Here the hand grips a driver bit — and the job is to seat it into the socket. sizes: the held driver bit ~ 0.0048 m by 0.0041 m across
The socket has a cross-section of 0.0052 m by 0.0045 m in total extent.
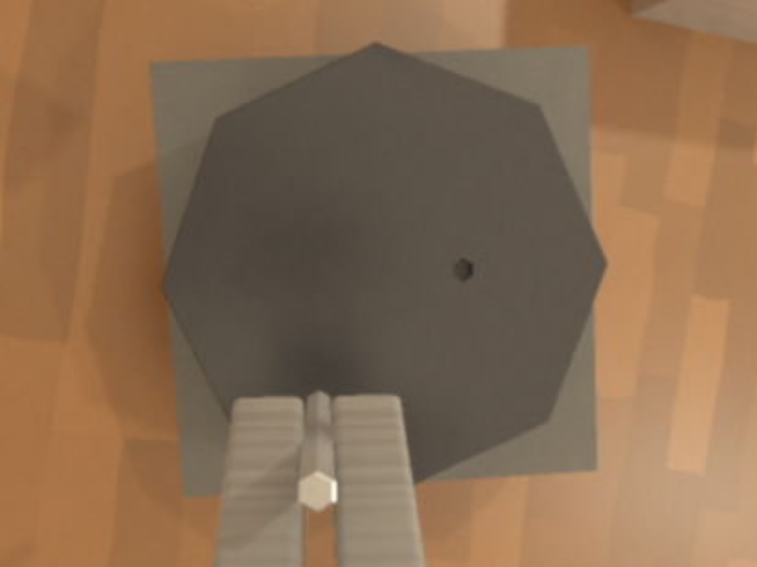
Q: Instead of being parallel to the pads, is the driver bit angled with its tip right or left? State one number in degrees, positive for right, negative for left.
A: 0
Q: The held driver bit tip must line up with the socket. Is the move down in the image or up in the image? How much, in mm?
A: Up, 25.6 mm
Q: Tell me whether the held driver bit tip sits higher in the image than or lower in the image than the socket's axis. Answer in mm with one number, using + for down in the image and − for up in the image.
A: 25.6
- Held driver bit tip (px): (318, 402)
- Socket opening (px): (462, 269)
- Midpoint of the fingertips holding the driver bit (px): (318, 434)
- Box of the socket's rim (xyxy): [452, 258, 473, 280]
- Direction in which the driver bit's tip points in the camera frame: [-0.07, -0.12, 0.99]
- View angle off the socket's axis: 9°
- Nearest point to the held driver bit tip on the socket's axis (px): (485, 268)
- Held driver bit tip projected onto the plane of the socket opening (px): (319, 384)
